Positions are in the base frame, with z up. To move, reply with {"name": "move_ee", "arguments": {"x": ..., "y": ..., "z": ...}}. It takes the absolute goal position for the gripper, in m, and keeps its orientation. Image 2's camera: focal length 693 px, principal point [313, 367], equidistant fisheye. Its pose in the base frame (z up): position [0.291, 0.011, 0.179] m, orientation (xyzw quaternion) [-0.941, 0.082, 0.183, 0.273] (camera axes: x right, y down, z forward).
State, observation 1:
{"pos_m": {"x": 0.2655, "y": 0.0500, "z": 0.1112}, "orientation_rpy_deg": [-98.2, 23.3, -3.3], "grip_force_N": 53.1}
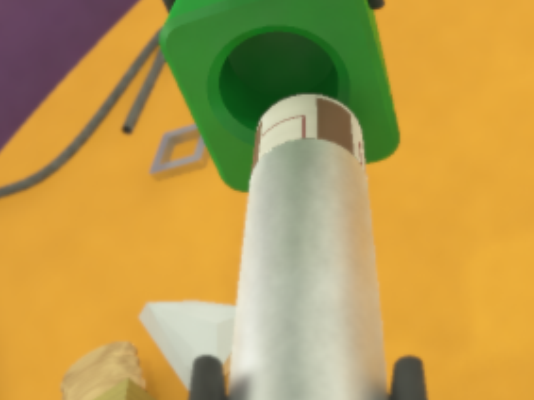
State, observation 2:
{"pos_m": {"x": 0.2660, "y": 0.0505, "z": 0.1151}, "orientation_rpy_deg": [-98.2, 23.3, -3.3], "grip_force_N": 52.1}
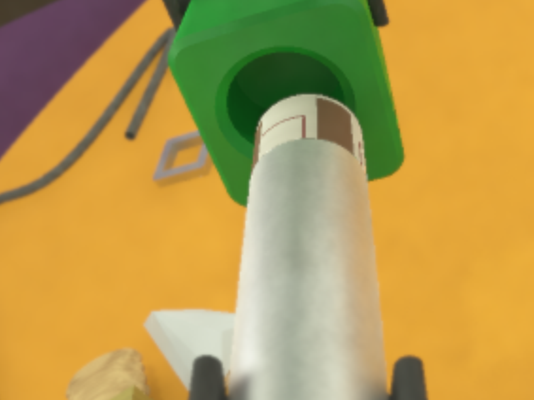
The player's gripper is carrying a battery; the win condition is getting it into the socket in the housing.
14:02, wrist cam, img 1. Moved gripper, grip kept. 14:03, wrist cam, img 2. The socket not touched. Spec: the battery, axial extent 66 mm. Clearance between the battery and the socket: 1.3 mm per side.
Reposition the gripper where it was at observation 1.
{"name": "move_ee", "arguments": {"x": 0.2655, "y": 0.0500, "z": 0.1112}}
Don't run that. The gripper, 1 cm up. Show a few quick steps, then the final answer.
Now at {"x": 0.2660, "y": 0.0505, "z": 0.1151}
Move by {"x": 0.0000, "y": 0.0000, "z": 0.0100}
x: 0.2660 + 0.0000 = 0.2660
y: 0.0505 + 0.0000 = 0.0505
z: 0.1151 + 0.0100 = 0.1251
Answer: {"name": "move_ee", "arguments": {"x": 0.2660, "y": 0.0505, "z": 0.1251}}
